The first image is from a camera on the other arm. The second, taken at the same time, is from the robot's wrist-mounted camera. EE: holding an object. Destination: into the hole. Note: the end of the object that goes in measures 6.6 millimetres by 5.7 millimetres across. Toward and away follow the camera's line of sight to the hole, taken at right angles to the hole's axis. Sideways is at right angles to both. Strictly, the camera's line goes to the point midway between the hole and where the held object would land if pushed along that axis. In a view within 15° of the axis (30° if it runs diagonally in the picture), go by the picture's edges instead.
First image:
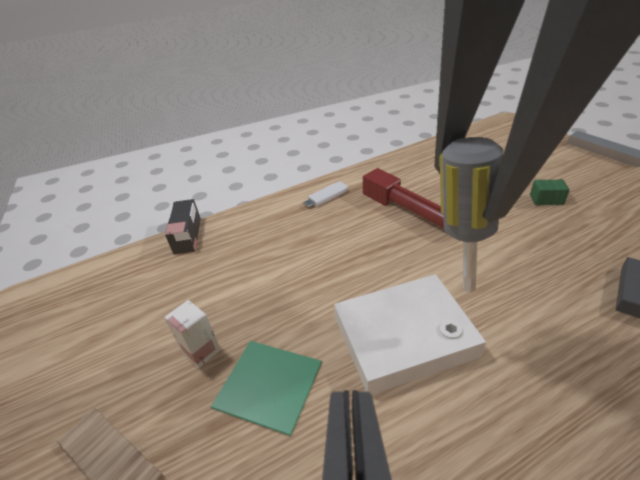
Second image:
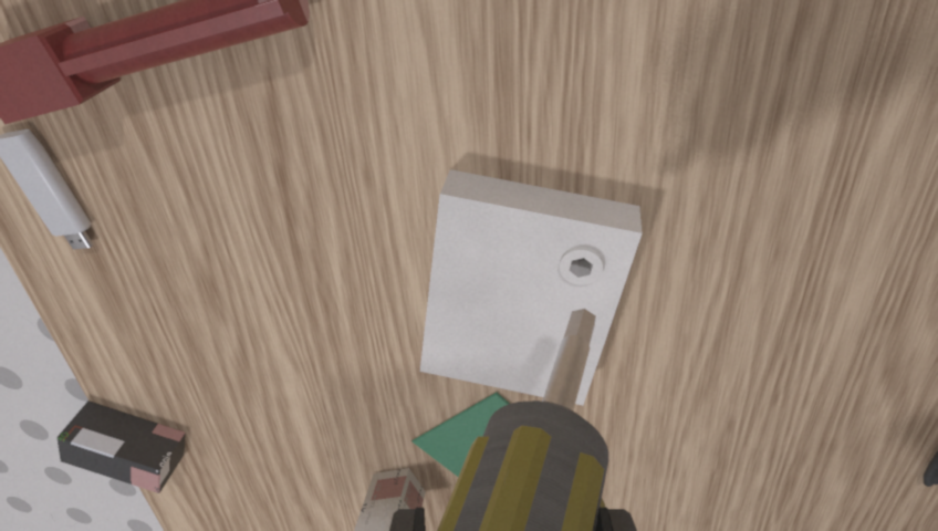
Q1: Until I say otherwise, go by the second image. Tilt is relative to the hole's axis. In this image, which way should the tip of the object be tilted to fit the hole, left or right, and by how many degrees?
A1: Left, 9 degrees
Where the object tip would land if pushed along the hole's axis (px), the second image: (586, 248)
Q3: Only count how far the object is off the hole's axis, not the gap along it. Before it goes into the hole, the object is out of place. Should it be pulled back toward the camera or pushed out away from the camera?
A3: Pushed out
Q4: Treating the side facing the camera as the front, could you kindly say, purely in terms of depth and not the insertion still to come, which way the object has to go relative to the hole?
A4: Toward the back
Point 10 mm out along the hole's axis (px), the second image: (580, 289)
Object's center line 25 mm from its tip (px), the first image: (470, 249)
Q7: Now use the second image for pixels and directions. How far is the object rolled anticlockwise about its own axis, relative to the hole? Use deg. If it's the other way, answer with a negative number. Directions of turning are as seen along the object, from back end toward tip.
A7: 8
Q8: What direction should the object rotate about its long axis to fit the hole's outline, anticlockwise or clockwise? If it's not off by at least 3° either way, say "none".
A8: Clockwise
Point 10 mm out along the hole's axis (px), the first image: (453, 316)
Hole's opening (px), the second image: (581, 267)
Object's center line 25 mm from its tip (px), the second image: (561, 394)
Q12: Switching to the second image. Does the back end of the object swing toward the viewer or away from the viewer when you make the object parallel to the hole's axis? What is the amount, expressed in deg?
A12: Toward, 1°
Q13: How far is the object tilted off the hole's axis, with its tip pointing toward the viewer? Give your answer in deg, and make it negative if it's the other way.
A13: 1
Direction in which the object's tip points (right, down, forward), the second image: [0.31, -0.58, 0.75]
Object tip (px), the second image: (583, 317)
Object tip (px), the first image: (469, 289)
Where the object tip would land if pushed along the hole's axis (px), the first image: (461, 324)
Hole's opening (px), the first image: (451, 328)
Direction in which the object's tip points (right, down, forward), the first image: [0.17, 0.82, 0.54]
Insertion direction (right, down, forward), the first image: [0.08, 0.75, 0.65]
